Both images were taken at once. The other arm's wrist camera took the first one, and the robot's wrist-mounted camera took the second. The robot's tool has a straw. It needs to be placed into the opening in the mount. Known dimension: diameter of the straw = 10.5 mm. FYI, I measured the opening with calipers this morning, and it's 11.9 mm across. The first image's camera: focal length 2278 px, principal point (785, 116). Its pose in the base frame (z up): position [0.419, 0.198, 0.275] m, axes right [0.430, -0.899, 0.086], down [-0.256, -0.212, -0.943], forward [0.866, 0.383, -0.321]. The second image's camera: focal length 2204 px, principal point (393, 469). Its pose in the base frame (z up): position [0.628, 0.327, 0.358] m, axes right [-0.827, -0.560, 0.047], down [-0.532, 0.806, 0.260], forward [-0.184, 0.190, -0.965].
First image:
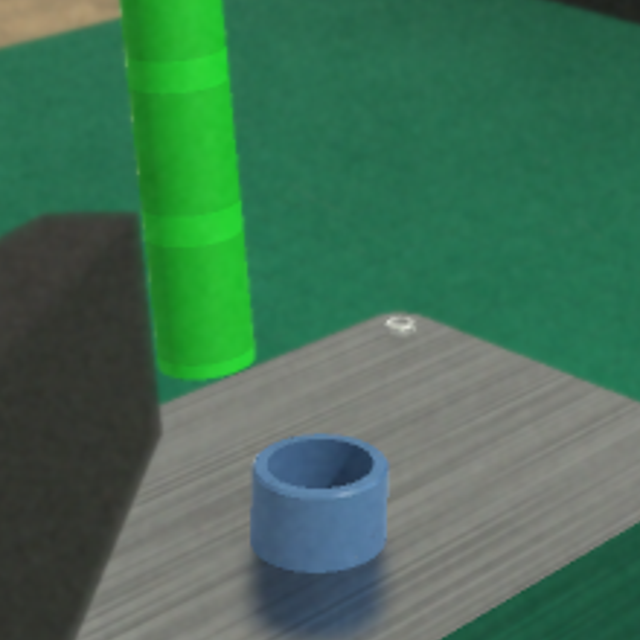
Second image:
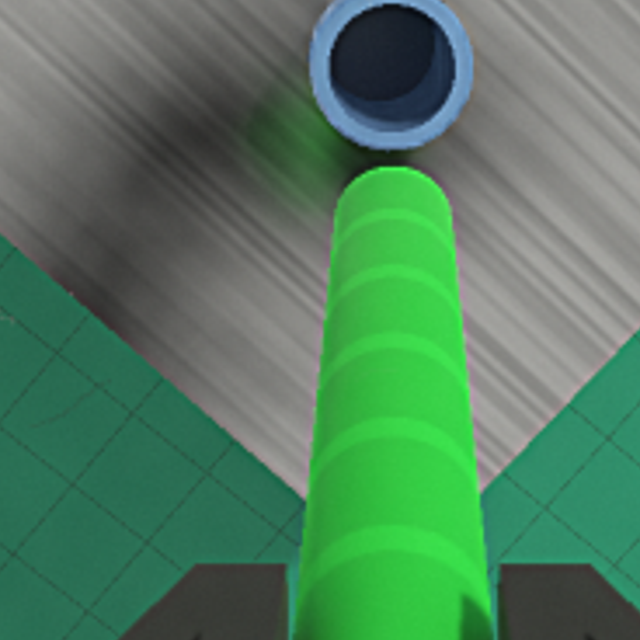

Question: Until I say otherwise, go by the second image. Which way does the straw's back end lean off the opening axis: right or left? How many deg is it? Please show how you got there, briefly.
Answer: Tip at (393, 223)
50 mm back along its center line: (393, 407)
If it were straight, that would be at (428, 336)
The difference has a component of 34.7 px left
At about 14.72 px/mm, that's 34.7 / 14.72 = 2.4 mm
Its back end leans asin(2.4 / 50) = 3° that way, so its tip points right
=> left, 3 deg

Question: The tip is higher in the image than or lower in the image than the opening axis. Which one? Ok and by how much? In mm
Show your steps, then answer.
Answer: Tip at (393, 223), opening at (392, 68)
Gap along the axis ≈ 12.4 mm
Pushed straight in, it lands at (386, 203)
Its miss has a component of 135.2 px down in the image
Scale that way ≈ 10.68 px/mm
Offset = 135.2 / 10.68 = 12.7 mm
=> lower, 12.7 mm
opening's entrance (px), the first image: (320, 463)
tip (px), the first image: (206, 360)
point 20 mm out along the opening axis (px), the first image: (324, 302)
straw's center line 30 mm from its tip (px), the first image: (180, 102)
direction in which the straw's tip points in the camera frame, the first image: [0.02, 0.96, 0.29]
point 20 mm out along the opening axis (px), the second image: (403, 88)
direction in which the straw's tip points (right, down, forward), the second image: [0.00, -0.35, 0.94]
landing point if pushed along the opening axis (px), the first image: (206, 460)

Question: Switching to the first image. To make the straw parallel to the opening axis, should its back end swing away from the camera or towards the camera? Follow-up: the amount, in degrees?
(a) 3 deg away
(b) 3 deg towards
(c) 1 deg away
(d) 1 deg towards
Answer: b
